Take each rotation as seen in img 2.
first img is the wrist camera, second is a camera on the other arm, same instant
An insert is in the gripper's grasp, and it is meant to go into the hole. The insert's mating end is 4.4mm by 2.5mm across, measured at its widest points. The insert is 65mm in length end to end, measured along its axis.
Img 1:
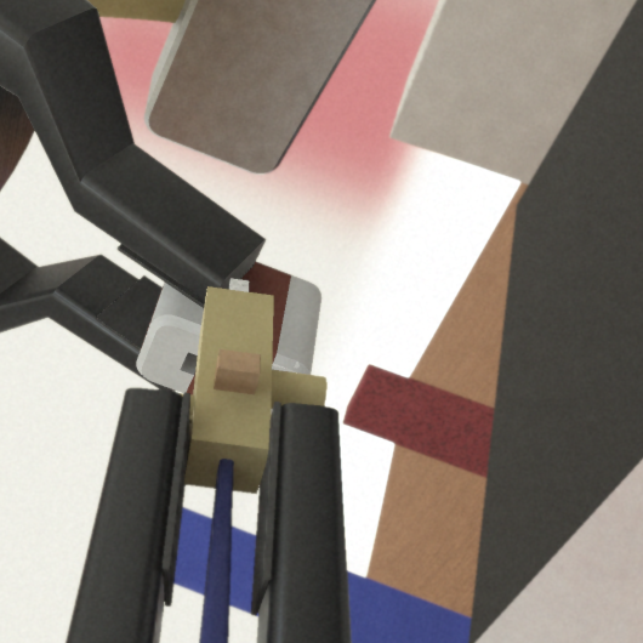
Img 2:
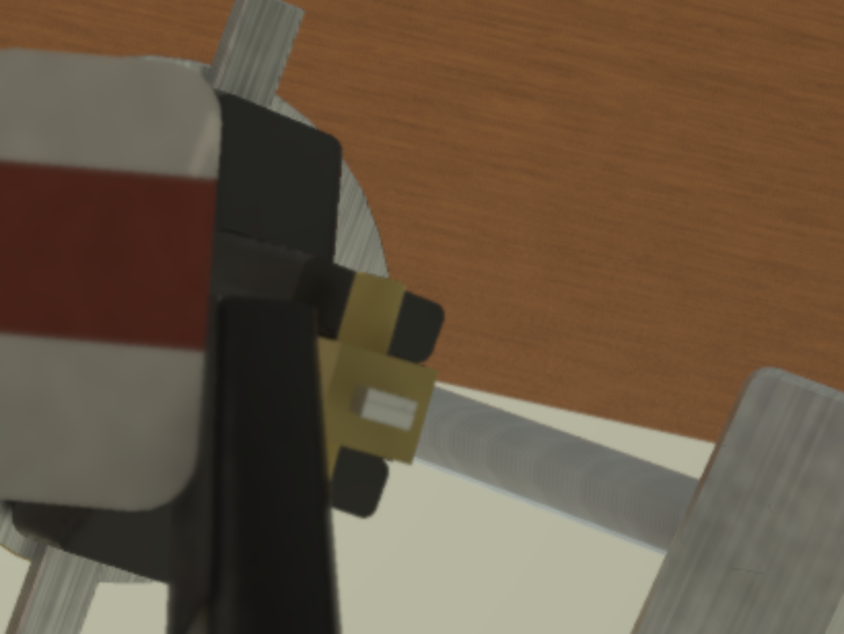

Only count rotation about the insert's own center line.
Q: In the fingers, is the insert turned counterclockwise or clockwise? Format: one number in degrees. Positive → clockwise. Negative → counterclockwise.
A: -4
